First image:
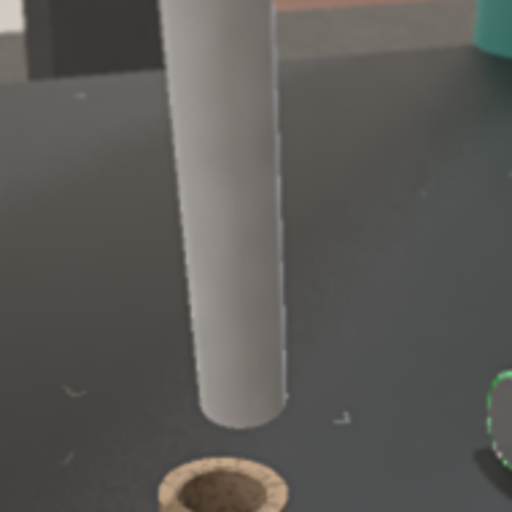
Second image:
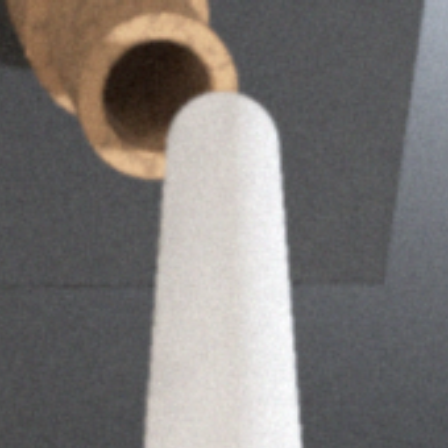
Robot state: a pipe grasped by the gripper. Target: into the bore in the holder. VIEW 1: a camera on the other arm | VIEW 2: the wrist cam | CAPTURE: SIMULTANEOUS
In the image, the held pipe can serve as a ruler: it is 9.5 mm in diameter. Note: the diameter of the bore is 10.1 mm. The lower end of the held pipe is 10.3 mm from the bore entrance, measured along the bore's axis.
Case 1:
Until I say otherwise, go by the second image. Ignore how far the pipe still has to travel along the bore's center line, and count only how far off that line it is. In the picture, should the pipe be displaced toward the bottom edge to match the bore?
No
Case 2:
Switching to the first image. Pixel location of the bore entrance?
(223,491)
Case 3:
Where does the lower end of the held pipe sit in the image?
(243,398)
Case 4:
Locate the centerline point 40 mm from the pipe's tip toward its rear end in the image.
(220,47)
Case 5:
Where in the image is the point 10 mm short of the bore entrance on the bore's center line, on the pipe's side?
(223,414)
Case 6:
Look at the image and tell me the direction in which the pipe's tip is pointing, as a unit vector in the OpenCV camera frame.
[0.08, 0.69, 0.72]
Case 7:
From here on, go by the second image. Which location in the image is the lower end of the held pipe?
(222,147)
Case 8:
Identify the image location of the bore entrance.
(158,98)
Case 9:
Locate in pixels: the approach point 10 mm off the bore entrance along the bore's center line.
(181,136)
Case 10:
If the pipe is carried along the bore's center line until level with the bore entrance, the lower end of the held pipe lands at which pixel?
(196,108)
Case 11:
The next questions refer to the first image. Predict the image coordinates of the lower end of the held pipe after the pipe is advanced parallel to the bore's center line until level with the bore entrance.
(241,477)
